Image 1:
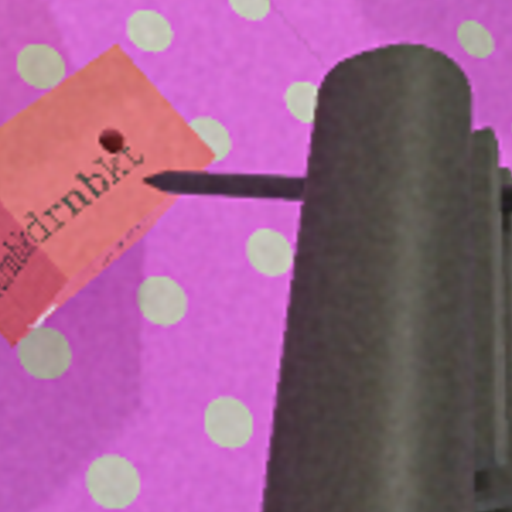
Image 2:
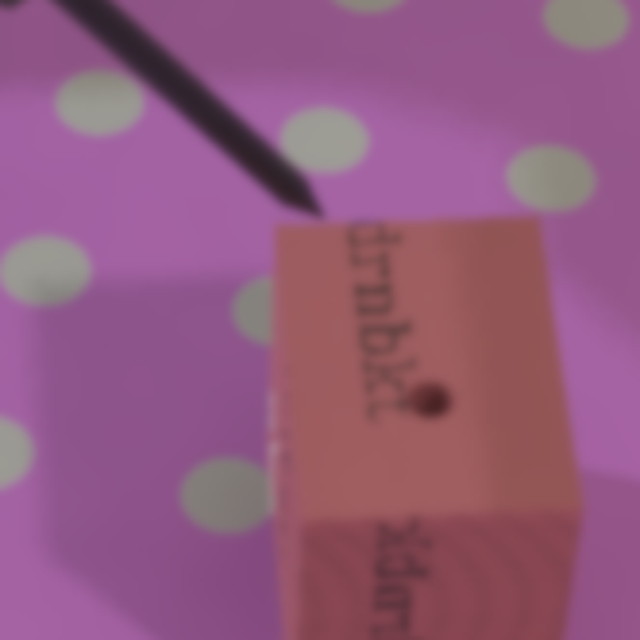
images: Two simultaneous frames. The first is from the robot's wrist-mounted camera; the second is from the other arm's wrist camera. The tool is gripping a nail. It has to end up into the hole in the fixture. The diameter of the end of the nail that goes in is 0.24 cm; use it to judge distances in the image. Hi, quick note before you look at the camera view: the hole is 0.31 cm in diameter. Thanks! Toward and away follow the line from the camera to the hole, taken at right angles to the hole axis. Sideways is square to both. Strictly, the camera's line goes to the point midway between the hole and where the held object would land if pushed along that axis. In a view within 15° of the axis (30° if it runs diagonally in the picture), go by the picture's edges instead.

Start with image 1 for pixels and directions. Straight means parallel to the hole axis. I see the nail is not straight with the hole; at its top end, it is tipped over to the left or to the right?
It is tipped to the right.

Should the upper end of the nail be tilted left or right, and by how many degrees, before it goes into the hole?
Left, 34 degrees

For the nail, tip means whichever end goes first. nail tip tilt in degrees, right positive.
-34

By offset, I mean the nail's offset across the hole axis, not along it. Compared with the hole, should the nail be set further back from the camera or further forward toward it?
Further back
